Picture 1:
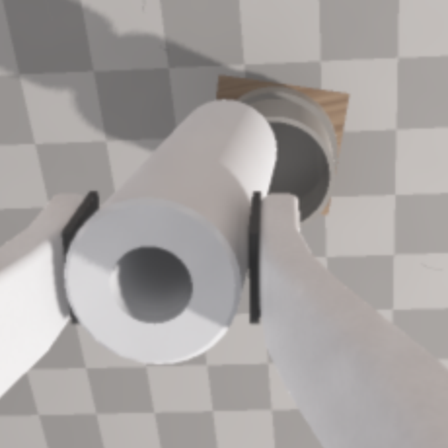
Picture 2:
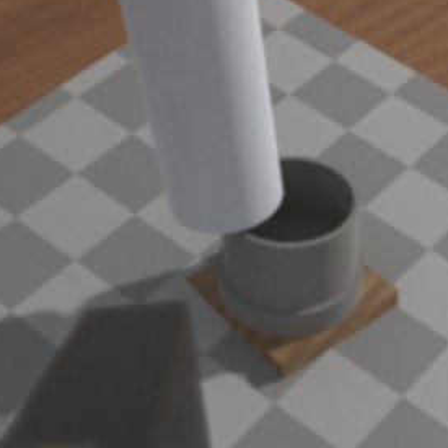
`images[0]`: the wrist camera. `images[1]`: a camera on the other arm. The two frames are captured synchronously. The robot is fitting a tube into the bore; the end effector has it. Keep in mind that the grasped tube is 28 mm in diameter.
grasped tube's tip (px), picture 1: [226, 150]
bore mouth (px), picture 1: [273, 176]
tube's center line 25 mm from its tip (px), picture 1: [214, 170]
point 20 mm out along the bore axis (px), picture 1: [272, 200]
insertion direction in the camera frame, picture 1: [0.01, -0.39, 0.92]
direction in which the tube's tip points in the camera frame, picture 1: [0.05, -0.31, 0.95]
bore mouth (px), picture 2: [289, 199]
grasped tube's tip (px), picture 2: [225, 196]
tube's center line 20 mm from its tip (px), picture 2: [212, 127]
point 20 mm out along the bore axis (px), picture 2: [288, 132]
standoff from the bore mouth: 4 mm
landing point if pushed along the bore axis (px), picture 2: [226, 209]
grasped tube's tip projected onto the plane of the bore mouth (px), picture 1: [227, 145]

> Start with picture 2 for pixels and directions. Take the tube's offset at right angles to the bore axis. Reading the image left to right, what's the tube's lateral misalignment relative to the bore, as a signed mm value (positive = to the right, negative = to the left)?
-16 mm

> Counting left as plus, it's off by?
16 mm

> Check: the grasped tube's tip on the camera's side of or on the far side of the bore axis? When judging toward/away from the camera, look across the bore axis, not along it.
camera's side

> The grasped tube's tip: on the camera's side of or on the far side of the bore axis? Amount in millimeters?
3 mm to the camera's side

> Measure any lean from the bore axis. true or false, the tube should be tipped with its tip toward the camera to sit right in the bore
false

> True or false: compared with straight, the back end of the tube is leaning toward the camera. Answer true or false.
false

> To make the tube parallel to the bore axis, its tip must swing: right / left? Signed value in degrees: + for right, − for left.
-5

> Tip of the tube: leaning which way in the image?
Right
